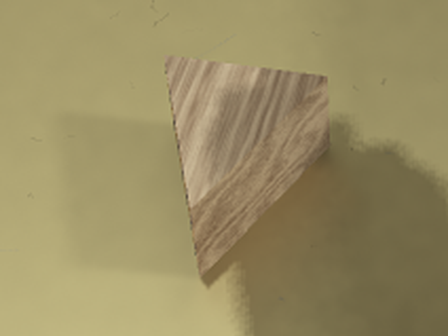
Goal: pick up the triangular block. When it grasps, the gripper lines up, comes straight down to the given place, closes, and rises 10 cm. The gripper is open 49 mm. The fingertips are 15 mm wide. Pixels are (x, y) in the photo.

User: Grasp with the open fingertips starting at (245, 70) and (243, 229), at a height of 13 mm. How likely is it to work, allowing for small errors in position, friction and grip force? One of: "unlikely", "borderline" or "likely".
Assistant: borderline
